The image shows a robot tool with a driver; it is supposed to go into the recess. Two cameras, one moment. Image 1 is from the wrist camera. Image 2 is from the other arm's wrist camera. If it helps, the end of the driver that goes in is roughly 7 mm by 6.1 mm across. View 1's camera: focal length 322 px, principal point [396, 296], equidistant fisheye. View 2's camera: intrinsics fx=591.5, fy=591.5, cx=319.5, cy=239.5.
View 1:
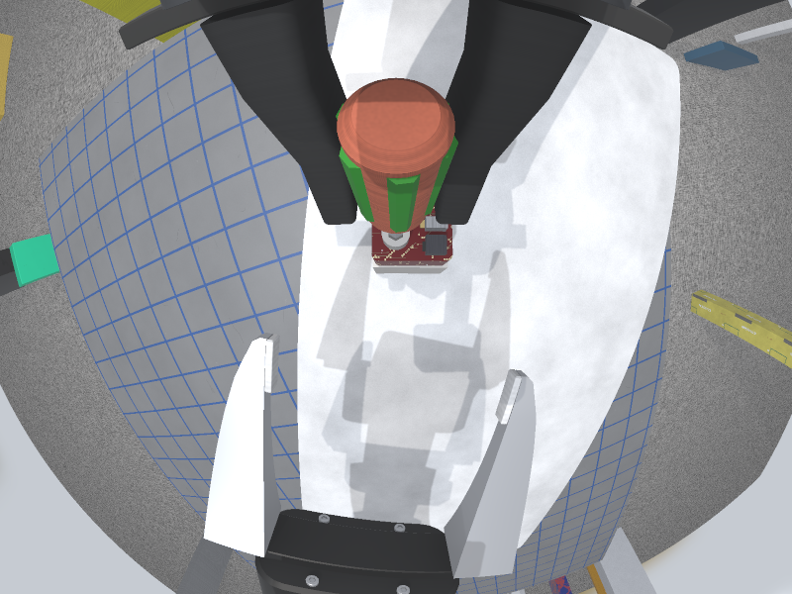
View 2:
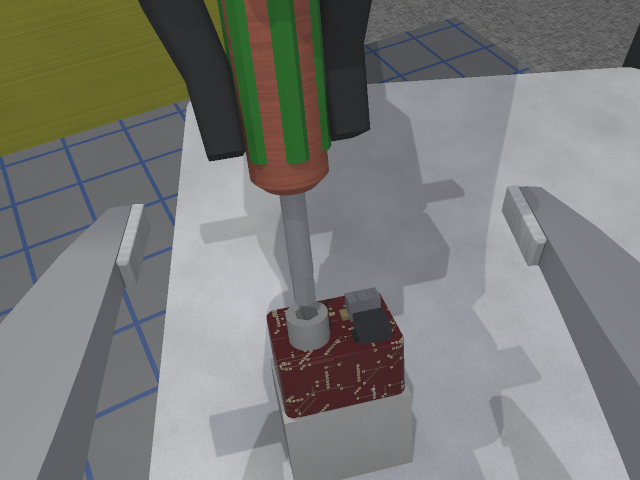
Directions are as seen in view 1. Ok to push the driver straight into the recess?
Yes. It's lined up and straight, so slide it straight in.

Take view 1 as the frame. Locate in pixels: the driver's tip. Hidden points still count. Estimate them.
[395, 230]

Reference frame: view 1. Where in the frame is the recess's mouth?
[395, 232]

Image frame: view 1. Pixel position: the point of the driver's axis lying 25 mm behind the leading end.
[395, 215]

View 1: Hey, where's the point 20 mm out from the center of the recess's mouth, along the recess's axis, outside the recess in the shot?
[395, 222]

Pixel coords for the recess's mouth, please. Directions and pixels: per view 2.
[306, 313]

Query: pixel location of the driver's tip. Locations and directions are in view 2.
[305, 300]

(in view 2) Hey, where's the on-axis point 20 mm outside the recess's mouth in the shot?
[299, 257]

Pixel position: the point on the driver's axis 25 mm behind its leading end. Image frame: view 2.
[296, 228]

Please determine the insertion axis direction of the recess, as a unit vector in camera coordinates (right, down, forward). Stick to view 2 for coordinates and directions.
[0.09, 0.86, 0.50]

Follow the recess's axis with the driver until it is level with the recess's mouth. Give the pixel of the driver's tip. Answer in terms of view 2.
[306, 313]

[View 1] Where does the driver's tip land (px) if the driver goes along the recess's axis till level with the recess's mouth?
[395, 233]

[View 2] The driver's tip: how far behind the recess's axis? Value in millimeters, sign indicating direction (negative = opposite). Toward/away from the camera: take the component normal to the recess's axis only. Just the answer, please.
-0.1
